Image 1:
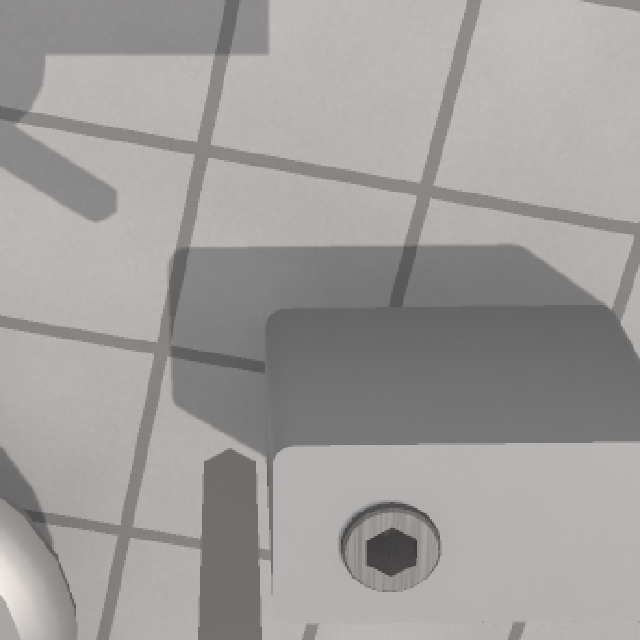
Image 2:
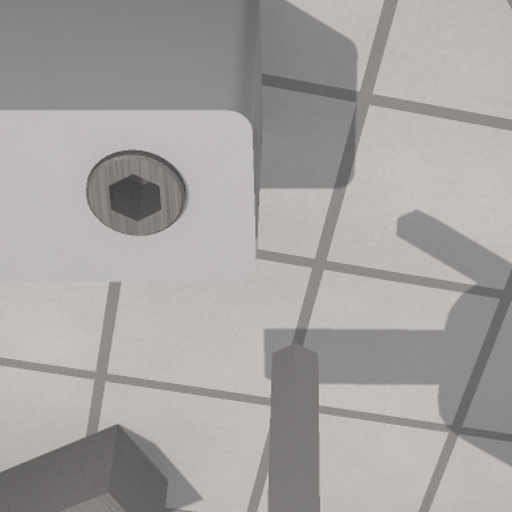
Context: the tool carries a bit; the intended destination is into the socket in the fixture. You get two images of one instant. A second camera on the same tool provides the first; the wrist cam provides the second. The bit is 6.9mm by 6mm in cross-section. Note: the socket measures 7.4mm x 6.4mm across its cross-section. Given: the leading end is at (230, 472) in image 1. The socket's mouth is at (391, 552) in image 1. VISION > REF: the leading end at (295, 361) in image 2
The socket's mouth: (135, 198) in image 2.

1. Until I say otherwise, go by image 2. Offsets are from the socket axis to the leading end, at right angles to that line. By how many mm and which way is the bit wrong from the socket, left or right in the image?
22.0 mm right

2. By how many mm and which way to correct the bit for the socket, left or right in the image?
22.0 mm left

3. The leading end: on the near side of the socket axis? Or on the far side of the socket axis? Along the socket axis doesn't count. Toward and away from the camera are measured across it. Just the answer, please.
Far side

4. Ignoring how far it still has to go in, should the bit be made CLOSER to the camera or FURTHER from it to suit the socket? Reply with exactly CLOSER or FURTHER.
CLOSER

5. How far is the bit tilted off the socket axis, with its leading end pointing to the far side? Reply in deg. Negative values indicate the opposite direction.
0

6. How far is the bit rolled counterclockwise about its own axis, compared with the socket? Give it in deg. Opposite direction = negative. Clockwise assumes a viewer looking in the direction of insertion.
-1
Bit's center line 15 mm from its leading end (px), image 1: (230, 554)
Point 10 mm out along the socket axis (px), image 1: (400, 605)
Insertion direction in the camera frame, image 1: [0.00, -0.32, 0.95]
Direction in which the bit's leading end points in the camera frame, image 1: [0.00, -0.32, 0.95]
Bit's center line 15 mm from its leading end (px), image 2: (294, 442)
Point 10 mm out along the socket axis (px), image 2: (127, 245)
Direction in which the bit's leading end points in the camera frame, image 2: [-0.01, -0.64, 0.77]
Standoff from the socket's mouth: 10.2 mm
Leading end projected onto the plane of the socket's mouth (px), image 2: (295, 311)
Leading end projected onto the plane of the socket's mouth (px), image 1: (230, 424)

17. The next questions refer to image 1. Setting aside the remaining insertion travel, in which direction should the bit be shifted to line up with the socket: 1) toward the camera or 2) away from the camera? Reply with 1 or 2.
2

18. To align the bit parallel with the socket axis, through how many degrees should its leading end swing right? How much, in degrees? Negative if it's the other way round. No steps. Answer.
0
